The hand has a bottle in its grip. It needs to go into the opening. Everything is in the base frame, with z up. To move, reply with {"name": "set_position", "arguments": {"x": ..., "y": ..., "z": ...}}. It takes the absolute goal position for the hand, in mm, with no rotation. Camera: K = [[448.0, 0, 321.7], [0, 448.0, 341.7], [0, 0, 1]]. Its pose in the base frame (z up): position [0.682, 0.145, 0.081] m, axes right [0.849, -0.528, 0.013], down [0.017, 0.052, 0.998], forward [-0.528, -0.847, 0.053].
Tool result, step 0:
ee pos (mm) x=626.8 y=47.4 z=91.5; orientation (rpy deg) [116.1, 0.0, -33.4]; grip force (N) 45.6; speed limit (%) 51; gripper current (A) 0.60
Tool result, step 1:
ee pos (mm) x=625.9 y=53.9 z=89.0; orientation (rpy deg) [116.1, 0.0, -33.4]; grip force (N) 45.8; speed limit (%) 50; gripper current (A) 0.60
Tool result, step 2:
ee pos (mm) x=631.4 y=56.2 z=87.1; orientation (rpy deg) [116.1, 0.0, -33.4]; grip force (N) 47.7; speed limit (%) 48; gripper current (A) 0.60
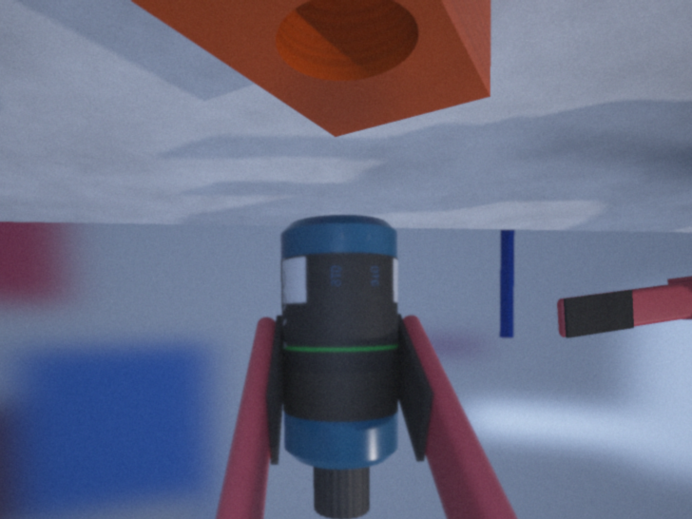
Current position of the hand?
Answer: x=631.4 y=56.2 z=87.1
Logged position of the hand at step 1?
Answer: x=625.9 y=53.9 z=89.0
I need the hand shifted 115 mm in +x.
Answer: {"name": "set_position", "arguments": {"x": 746.4, "y": 56.2, "z": 87.1}}
